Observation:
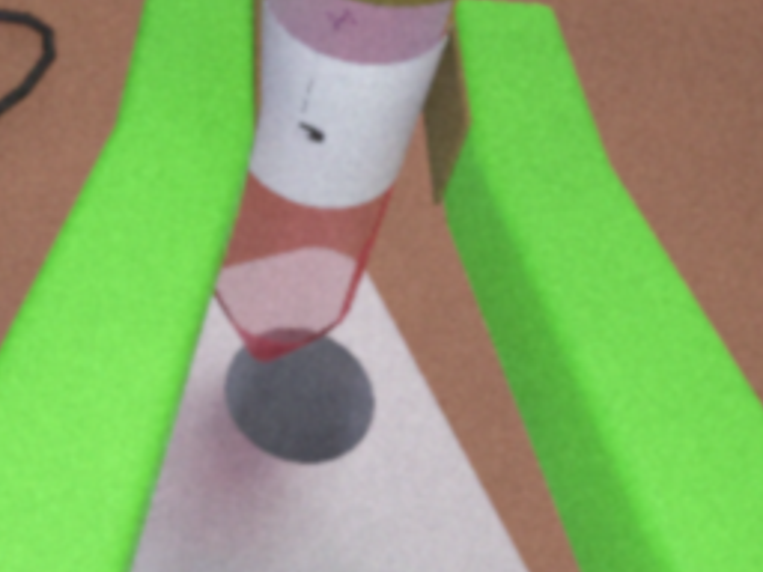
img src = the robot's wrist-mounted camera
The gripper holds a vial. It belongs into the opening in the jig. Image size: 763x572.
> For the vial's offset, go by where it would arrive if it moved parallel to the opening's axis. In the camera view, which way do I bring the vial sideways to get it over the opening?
To the right

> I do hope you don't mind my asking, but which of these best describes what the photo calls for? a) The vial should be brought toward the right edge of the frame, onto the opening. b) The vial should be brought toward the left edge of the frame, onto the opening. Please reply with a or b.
a

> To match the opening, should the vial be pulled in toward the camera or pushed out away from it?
Pulled in

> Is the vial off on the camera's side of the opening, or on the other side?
the other side

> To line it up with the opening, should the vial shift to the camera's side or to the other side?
the camera's side
